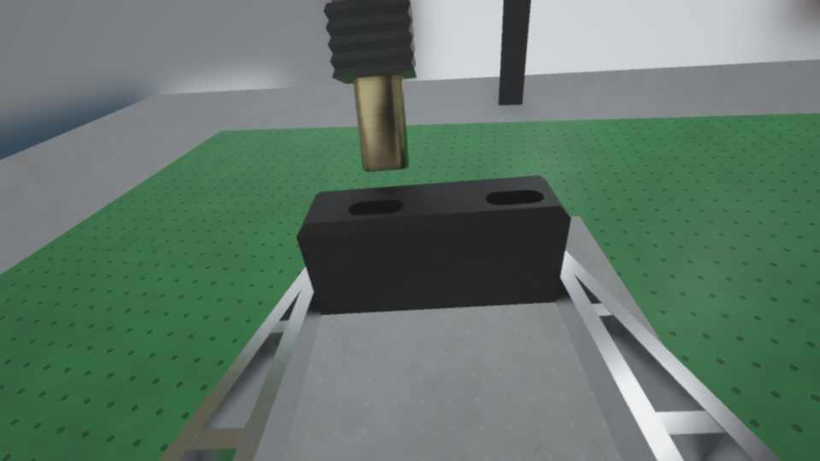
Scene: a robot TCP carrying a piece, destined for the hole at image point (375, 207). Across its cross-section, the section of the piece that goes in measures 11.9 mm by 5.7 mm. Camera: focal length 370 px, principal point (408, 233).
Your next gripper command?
Swing the piece's back end 2.7° left and 17.0° closer to the camera, pivoting on its tip. Shift the piece 4 mm left and 17 mm closer to the camera. Then slide it straight in.
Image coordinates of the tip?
(386, 169)
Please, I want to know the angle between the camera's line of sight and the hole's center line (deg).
60.9°
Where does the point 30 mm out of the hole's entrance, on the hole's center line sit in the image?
(351, 55)
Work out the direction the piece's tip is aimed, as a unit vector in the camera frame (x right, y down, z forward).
[0.08, 0.96, 0.29]
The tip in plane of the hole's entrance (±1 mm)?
Yes
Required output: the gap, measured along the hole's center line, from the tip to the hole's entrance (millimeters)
1 mm
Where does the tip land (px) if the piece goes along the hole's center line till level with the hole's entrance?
(386, 172)
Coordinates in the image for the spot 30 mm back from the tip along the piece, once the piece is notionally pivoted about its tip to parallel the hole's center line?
(368, 36)
